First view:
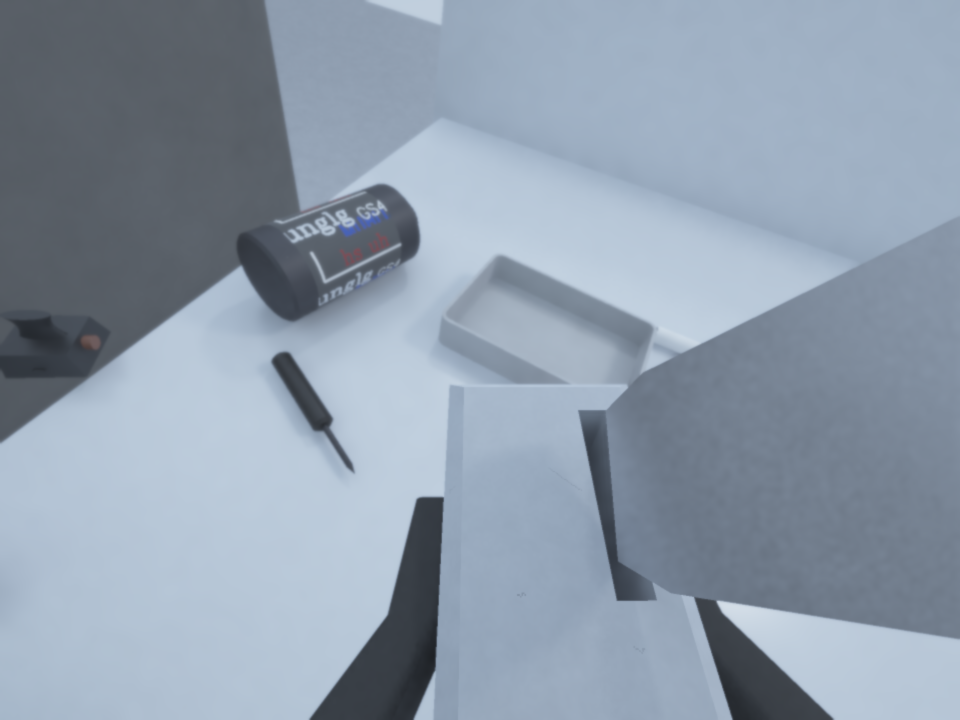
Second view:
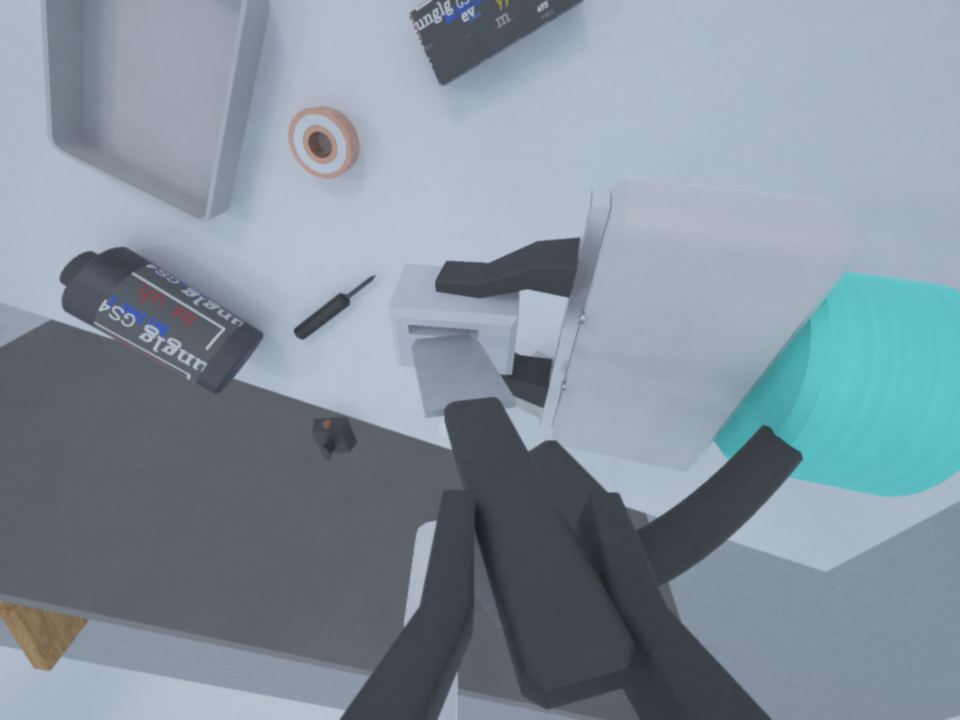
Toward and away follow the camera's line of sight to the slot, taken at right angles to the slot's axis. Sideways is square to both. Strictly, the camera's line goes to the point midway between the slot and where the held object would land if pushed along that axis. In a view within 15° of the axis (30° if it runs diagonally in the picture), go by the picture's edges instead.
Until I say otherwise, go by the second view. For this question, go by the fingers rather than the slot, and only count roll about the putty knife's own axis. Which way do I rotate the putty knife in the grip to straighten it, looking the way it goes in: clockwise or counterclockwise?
clockwise
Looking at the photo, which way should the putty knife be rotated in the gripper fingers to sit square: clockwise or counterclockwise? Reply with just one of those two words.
clockwise
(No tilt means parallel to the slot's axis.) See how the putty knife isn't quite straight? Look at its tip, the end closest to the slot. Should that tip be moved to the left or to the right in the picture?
Right
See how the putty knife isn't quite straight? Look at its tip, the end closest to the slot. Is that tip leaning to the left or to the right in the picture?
Left
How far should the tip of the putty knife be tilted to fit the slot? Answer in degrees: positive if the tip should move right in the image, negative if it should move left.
+13°
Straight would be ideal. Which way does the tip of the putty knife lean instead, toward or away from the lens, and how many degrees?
Away from the lens, 24°
